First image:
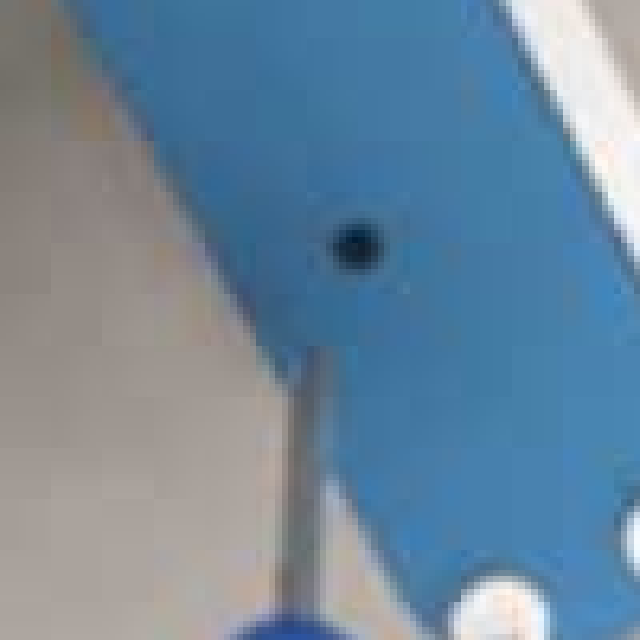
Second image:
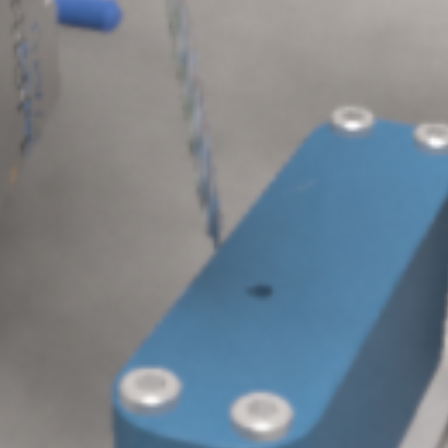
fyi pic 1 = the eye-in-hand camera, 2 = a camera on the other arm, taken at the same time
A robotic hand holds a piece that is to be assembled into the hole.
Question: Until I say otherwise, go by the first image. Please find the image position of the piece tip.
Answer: (313, 347)
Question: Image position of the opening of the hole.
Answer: (357, 247)
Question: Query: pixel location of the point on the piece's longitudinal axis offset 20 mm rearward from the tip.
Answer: (303, 503)
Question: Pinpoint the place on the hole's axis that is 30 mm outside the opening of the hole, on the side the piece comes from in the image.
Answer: (348, 368)
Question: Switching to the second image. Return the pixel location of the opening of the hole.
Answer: (260, 290)
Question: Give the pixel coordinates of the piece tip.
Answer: (216, 248)
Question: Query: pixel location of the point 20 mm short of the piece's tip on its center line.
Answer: (193, 104)
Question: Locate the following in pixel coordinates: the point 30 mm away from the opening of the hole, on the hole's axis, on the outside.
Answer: (268, 60)
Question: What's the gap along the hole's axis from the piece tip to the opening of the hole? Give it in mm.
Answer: 6.5 mm
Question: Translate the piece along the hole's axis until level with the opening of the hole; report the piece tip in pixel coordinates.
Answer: (215, 294)
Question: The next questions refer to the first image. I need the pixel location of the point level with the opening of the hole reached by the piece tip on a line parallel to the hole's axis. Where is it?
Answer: (316, 322)
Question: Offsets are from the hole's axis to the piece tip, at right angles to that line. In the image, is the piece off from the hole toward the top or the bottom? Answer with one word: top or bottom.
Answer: bottom
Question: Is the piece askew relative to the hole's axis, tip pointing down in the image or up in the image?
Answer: up
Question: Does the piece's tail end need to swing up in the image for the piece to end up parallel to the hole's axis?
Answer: yes
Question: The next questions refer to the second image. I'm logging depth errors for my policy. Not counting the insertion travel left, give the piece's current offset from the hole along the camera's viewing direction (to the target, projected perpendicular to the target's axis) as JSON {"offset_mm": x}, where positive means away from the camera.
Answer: {"offset_mm": -1.4}
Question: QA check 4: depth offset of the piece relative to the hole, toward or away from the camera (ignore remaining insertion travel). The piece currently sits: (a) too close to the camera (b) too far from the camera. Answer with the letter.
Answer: a
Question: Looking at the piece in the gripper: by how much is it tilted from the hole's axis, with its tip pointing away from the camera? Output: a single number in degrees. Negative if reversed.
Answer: 8
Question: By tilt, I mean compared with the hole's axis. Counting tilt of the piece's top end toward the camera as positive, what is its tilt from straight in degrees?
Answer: 8°
